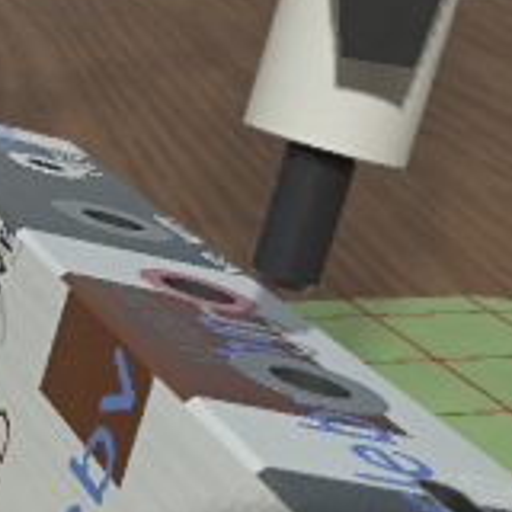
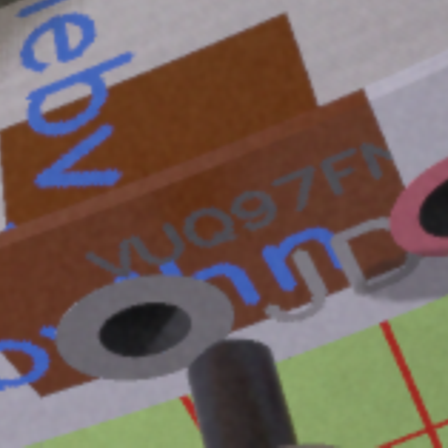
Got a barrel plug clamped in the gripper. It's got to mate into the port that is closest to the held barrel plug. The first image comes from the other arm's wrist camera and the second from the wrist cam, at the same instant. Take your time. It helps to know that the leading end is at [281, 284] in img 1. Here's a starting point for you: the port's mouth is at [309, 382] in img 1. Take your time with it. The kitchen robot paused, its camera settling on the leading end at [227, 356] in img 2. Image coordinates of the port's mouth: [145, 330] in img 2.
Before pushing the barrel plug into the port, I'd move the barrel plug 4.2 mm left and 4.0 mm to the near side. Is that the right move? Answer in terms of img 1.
Not yet. That move goes the wrong way. Swing the barrel plug's rear end 2° to the near side, pivoting on its leading end. Shift the barrel plug 4.2 mm right and 4.0 mm to the near side. Then guide it straight in.
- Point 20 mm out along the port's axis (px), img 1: [397, 121]
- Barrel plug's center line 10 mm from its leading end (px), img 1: [320, 156]
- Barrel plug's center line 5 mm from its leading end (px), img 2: [244, 420]
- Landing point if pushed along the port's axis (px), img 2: [213, 288]
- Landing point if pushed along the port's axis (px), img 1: [258, 353]
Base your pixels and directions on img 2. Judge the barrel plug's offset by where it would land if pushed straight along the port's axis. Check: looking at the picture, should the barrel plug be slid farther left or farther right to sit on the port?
Farther left
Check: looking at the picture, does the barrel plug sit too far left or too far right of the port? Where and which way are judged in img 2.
Too far right
